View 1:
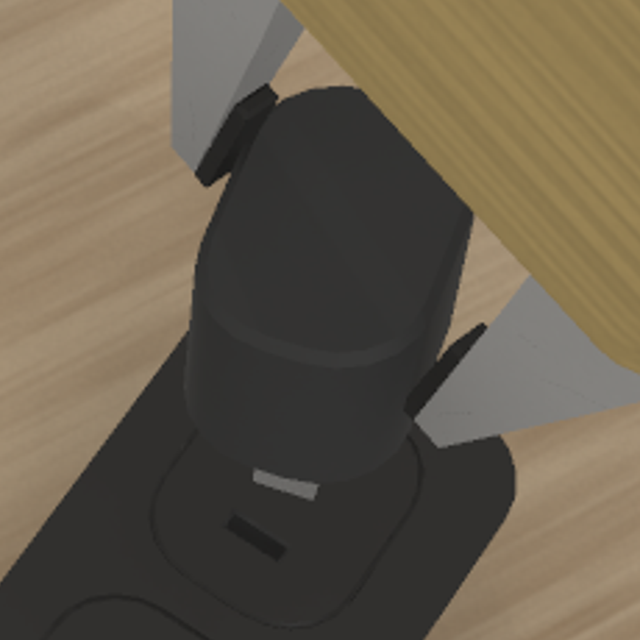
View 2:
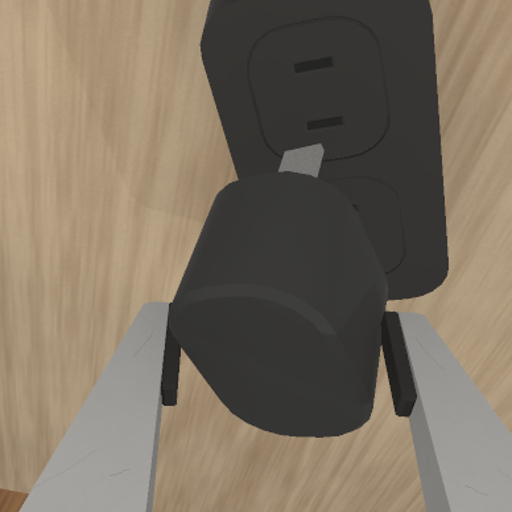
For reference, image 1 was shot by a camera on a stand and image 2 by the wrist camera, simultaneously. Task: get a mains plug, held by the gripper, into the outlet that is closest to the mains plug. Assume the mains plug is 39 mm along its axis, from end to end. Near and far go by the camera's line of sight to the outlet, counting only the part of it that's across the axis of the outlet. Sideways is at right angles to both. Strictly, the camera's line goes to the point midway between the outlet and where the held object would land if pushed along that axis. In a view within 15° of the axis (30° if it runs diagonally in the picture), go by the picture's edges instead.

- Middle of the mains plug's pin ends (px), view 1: (305, 436)
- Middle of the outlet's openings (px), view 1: (287, 493)
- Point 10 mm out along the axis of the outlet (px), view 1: (309, 454)
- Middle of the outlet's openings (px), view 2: (318, 96)
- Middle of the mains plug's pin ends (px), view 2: (318, 179)
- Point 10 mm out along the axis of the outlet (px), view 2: (319, 127)
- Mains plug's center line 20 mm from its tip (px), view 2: (296, 266)
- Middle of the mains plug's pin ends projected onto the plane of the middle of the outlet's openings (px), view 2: (317, 114)
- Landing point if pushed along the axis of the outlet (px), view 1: (262, 514)
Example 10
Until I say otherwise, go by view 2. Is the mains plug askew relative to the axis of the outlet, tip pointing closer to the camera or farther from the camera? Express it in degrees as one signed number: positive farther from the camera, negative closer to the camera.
-1
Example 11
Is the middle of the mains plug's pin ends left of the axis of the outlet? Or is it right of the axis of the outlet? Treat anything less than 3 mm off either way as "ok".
ok
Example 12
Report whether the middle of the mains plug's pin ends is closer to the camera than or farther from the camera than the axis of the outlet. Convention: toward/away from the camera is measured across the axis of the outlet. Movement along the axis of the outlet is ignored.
Farther
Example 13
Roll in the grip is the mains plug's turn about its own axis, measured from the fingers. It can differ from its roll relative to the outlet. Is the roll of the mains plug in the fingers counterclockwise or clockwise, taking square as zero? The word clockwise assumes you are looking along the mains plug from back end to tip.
Counterclockwise
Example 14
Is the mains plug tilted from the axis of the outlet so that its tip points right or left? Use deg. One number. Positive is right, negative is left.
10
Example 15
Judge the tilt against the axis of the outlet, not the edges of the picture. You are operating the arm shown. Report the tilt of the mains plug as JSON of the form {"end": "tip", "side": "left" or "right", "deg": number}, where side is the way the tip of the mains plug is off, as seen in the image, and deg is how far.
{"end": "tip", "side": "right", "deg": 10}
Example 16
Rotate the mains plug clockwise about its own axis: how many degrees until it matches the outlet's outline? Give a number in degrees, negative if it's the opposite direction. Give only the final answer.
12
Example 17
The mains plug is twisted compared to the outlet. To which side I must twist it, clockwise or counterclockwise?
Clockwise
